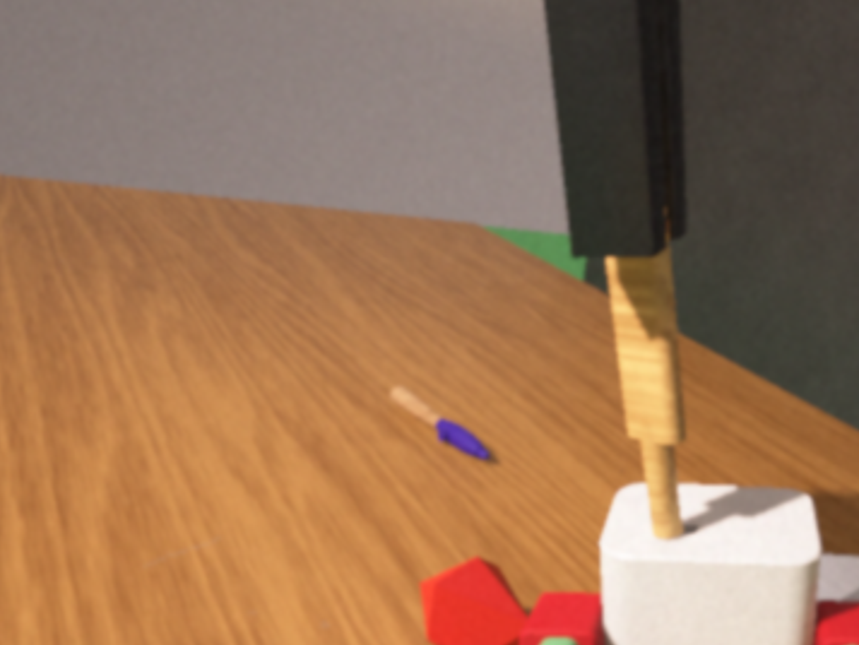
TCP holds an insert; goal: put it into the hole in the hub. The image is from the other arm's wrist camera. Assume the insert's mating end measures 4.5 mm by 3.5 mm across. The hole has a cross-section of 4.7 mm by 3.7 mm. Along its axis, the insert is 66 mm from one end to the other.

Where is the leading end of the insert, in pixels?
(667, 532)
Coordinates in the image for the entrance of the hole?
(684, 528)
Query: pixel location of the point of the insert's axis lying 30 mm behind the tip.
(644, 322)
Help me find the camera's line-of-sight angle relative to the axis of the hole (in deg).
64°
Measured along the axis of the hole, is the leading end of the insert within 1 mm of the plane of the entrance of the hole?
Yes
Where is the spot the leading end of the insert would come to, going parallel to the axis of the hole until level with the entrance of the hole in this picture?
(667, 534)
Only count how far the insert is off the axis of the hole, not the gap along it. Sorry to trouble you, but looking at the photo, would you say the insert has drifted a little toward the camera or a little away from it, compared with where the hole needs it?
toward
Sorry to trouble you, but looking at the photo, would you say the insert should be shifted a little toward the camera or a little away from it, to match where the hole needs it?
away
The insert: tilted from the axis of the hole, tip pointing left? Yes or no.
No
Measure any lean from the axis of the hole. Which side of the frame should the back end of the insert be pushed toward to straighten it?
Right
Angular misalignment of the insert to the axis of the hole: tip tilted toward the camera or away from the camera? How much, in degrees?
0°
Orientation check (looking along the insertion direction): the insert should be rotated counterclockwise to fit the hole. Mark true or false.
True
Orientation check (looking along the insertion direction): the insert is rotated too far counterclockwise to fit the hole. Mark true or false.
False
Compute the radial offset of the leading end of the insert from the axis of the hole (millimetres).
3.2 mm
